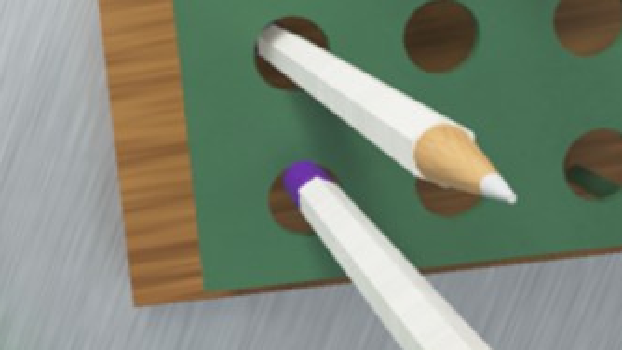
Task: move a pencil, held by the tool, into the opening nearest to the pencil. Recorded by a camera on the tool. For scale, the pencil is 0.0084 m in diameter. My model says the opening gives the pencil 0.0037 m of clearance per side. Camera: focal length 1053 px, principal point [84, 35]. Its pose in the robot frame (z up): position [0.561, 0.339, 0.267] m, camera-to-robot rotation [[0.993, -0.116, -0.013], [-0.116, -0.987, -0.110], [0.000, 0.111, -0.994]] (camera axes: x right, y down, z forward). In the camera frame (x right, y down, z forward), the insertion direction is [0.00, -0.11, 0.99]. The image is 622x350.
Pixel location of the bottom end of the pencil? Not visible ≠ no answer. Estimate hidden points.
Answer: [303, 179]
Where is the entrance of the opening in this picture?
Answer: [306, 199]
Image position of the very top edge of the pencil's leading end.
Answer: [303, 164]
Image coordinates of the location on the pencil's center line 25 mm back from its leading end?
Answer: [331, 213]
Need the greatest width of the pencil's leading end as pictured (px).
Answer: 31
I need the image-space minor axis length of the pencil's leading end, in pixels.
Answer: 30
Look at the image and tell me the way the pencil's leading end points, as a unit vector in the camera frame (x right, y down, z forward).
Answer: [0.00, -0.11, 0.99]
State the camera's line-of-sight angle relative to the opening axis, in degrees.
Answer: 19
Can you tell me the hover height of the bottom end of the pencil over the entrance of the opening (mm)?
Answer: 1.5
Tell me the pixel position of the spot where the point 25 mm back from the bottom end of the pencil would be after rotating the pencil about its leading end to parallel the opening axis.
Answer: [331, 213]
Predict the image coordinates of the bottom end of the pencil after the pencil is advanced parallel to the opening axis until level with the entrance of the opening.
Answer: [301, 177]
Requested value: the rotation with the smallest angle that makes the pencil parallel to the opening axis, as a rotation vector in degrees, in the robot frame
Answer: [0, 0, 0]
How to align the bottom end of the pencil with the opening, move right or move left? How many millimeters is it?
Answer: 1.0 mm right
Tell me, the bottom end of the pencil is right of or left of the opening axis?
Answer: Left
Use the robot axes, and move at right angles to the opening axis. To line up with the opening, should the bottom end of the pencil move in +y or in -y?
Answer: -y
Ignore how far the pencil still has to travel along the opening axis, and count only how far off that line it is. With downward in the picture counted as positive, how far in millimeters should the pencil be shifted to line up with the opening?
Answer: +4.7 mm
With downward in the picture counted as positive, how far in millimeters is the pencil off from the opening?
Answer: -4.7 mm
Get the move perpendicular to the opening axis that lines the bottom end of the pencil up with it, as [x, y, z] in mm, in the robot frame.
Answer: [0.5, -4.8, 0.0]
